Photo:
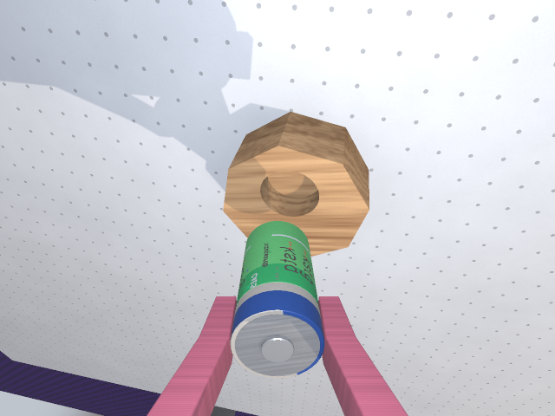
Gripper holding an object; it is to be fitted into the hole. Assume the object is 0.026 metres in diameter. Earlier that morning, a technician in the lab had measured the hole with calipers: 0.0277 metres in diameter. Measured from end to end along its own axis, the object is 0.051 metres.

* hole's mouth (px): [289, 194]
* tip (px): [277, 248]
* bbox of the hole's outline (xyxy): [260, 170, 319, 216]
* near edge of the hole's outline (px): [295, 171]
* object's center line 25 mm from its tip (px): [277, 288]
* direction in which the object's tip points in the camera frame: [0.00, -0.43, 0.90]
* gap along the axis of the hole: 29 mm
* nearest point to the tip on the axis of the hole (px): [277, 240]
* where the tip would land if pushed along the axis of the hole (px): [289, 202]
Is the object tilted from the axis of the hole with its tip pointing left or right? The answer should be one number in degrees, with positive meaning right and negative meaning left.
-8
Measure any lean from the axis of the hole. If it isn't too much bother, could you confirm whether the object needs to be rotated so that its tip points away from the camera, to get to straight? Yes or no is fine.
No
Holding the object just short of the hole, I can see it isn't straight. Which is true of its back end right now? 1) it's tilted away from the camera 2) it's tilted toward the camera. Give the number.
2
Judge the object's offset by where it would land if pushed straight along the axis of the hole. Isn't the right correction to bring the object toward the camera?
Yes
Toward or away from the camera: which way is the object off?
Away from the camera
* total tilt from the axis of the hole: 20°
